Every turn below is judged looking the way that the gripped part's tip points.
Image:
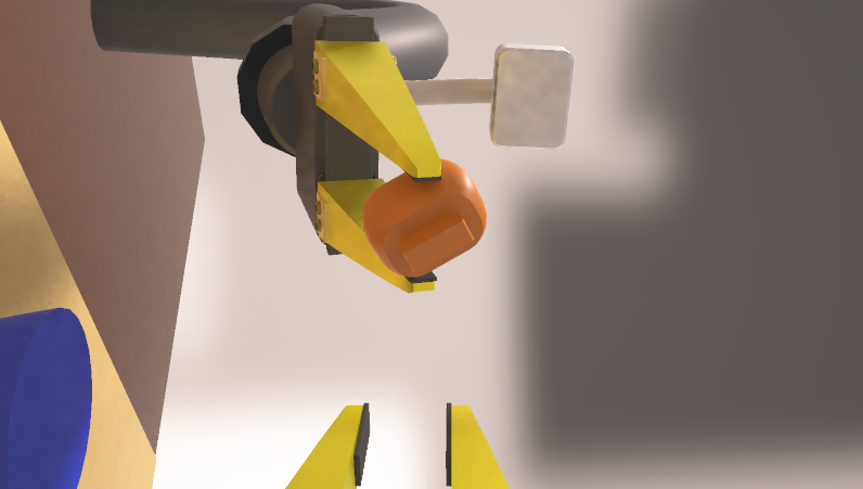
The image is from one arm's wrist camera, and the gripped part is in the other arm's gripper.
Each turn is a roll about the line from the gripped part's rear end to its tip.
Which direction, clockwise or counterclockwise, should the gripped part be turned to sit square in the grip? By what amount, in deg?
counterclockwise, 30°
